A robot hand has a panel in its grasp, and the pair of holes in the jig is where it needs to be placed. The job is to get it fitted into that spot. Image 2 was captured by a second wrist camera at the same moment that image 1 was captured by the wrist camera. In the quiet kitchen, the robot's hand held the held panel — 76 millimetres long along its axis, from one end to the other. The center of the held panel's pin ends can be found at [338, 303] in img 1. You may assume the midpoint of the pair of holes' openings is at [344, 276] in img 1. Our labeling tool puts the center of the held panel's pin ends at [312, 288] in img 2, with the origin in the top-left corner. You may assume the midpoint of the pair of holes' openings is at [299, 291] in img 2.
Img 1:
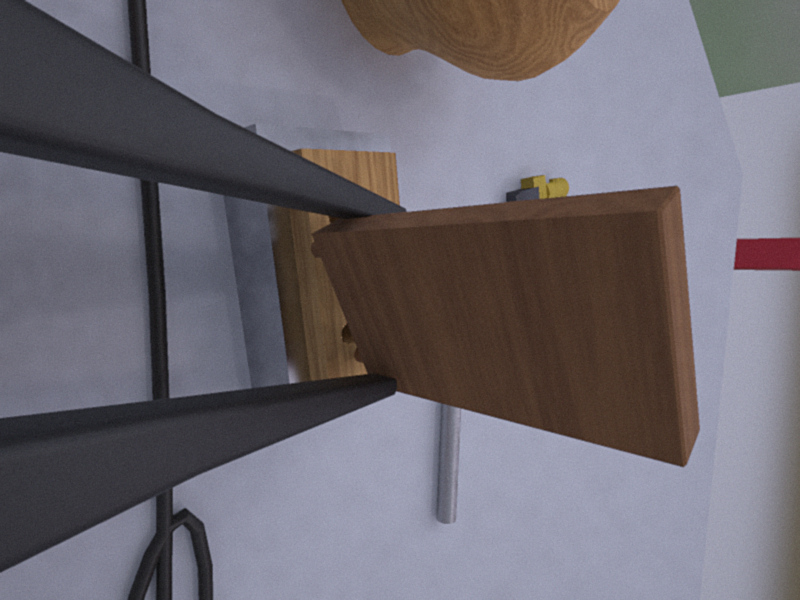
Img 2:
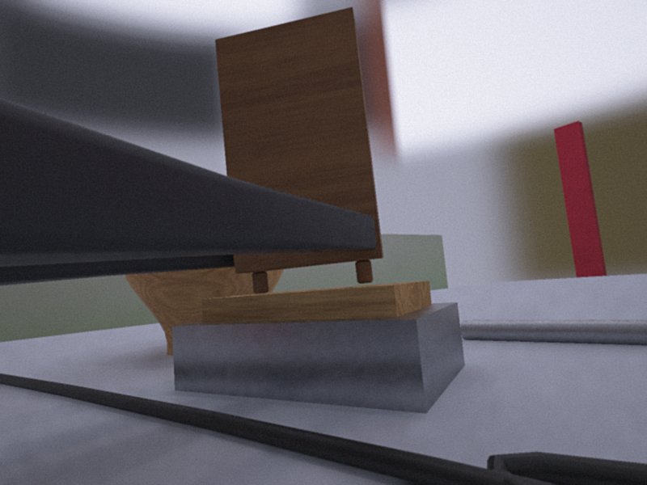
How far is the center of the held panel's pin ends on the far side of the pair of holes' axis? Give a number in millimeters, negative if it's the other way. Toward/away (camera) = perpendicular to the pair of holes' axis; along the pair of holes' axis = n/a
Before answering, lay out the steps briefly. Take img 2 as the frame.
Img 2: tip at [312, 288], pair of holes at [299, 291]
Img 1: tip at [338, 303], pair of holes at [344, 276]
Let g be the gap along the axis, d the offset away from img 2's camera, and s the offset to the right in img 2
s ≈ 3.6 mm
In img 2 it looks 0.5 mm out along the axis: 1.0 g + 0.01 d = 0.5
In img 1 it looks 6.9 mm across the axis (down is positive): -0.68 d + 0.74 s = 6.9
Solving: g = 0.6 mm, d = -6.2 mm
Answer: -6.2

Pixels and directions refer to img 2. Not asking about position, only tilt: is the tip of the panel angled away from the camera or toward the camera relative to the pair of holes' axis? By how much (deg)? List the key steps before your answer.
If it were straight, the panel would be seen about 90° from end-on
It's seen about 88° from end-on
Its tail end leans 90 - 88 = 2° toward the camera, so its tip points away from the camera
Answer: 2° away

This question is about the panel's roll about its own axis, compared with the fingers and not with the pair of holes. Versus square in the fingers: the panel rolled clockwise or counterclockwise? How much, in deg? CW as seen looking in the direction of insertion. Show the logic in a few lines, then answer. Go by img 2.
Across its tip, its midline runs from [254, 294] to [373, 282]
Square in the fingers, that would run from [272, 291] to [361, 284]
So it's rolled about 31° counterclockwise
Answer: 31° counterclockwise

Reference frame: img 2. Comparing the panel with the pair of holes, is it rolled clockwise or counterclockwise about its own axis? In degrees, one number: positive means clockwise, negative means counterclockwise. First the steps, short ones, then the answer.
Across its tip, its midline runs from [254, 294] to [373, 282]
Matched to the pair of holes, that would run from [263, 292] to [368, 283]
So it's rolled about 18° counterclockwise
Answer: -18

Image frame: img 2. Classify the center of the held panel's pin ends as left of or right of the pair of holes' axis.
Right

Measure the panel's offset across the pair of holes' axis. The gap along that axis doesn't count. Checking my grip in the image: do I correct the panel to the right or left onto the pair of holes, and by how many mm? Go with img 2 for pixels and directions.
Left, 3.6 mm

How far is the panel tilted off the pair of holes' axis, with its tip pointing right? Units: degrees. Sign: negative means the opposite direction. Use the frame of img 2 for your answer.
1
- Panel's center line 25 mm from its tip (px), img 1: [413, 311]
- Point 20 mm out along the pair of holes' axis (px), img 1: [404, 278]
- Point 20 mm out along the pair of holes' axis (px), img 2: [294, 224]
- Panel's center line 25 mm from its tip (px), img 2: [303, 200]
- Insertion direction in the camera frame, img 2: [0.08, 0.99, -0.11]
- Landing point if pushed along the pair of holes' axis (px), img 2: [312, 290]
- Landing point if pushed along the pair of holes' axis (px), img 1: [337, 303]

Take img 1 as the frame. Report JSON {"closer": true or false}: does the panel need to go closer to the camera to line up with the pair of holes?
{"closer": false}

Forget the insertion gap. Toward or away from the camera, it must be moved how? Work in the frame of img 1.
Away from the camera
